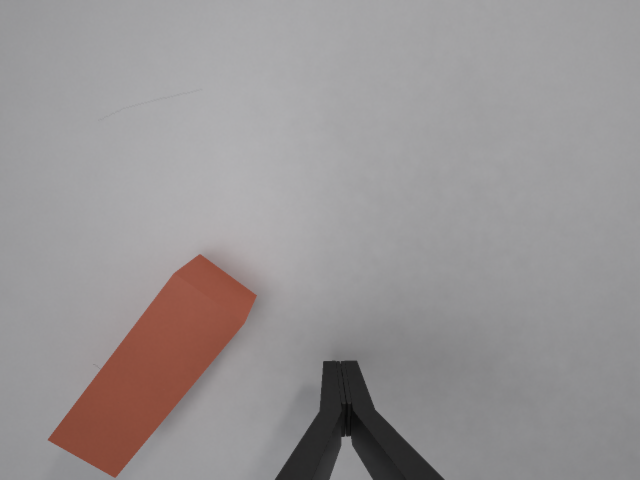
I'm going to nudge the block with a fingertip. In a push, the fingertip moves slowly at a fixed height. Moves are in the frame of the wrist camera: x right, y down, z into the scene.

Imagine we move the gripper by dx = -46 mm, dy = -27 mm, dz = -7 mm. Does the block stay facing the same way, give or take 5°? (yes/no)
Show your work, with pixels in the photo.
The push goes from [339, 375] to [210, 307].
In the photo, it goes mostly left.
The center of mass is at [158, 363]. Projected to the push's height, it's at [161, 359].
The push's line passes above the center of mass.
Pushing left, above the center of mass, turns it counterclockwise.
Answer: no
